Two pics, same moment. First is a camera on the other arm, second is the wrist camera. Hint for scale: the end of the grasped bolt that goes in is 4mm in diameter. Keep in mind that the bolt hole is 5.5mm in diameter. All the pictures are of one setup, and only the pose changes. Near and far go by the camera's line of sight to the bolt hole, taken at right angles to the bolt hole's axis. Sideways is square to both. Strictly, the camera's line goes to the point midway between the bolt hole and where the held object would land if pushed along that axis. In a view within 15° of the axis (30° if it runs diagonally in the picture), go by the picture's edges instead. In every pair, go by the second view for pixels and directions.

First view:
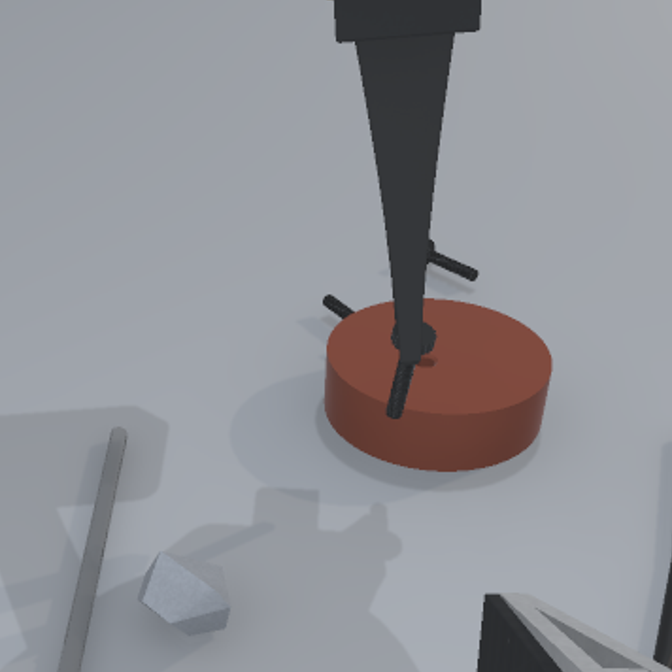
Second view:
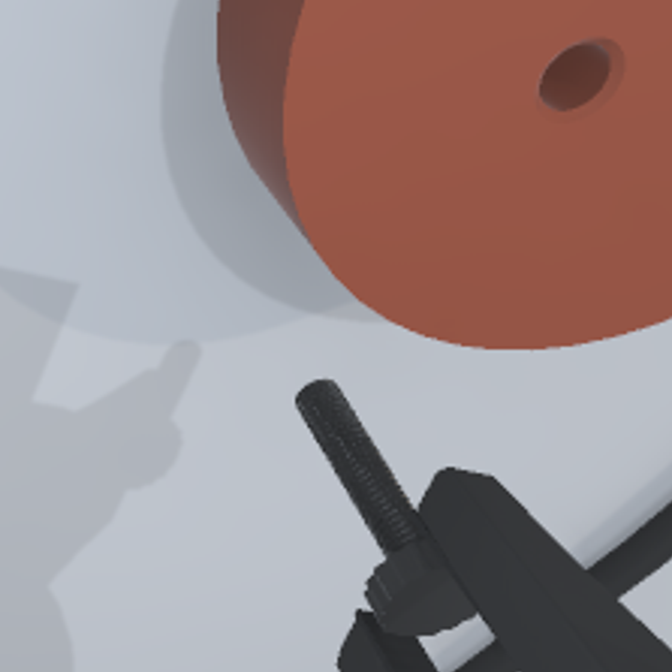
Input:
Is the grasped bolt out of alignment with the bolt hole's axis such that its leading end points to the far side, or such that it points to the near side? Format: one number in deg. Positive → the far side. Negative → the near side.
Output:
-8.9

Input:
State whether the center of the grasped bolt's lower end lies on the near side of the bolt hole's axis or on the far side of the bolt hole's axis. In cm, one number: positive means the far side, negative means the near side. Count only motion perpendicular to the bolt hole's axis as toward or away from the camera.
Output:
0.6
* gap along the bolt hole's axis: 0.3 cm

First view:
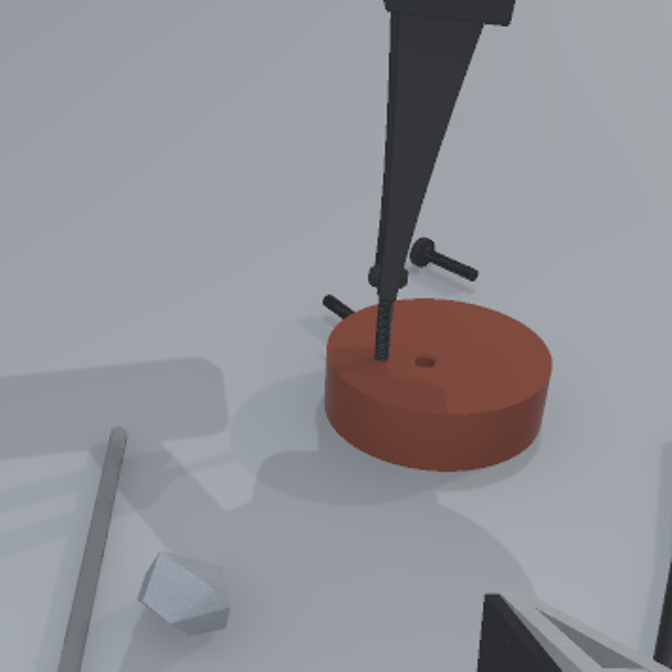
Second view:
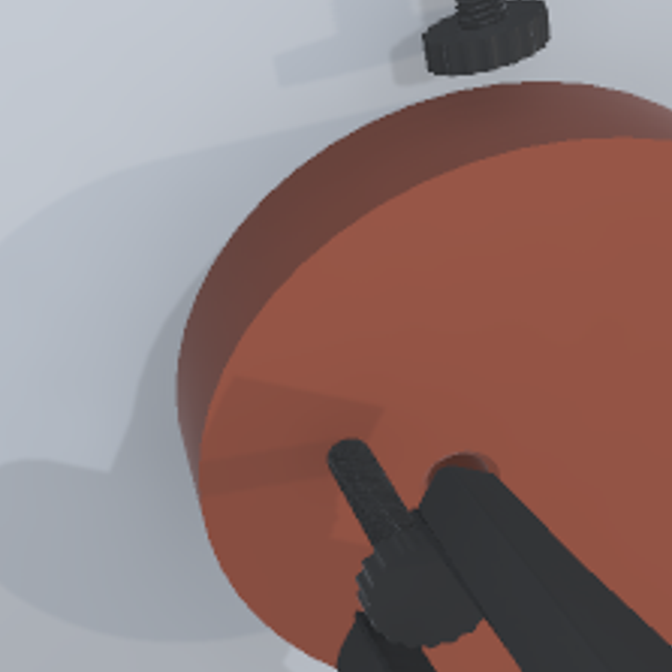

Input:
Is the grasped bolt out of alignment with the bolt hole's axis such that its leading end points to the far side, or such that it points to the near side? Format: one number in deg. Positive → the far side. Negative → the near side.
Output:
2.2

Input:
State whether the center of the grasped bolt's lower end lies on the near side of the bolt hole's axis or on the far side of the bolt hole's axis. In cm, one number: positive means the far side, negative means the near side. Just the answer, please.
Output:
-0.8
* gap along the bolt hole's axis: 0.0 cm
